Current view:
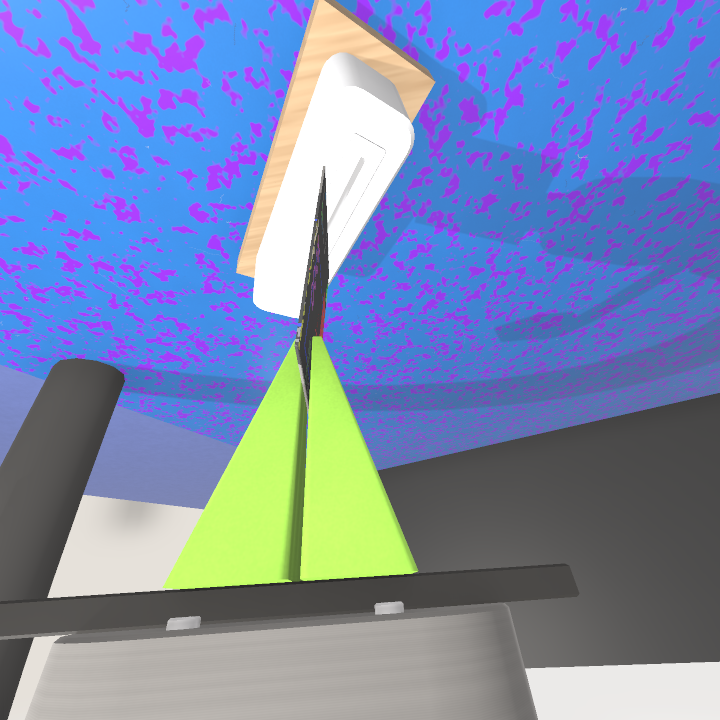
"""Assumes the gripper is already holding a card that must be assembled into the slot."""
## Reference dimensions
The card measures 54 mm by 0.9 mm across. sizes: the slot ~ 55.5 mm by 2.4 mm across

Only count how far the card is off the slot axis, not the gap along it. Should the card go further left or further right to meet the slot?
right
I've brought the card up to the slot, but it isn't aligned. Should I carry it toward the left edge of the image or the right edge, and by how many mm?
The right edge, 4.3 mm
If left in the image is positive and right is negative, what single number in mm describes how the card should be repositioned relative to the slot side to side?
-4.3 mm
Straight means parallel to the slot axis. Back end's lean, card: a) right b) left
b
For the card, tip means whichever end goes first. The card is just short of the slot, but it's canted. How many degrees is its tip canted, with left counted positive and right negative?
-7°
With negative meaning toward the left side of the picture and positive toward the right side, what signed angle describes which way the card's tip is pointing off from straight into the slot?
+7°
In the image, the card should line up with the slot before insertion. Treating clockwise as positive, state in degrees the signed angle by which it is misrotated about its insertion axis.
-26°
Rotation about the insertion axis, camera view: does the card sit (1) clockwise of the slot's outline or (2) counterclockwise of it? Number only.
2
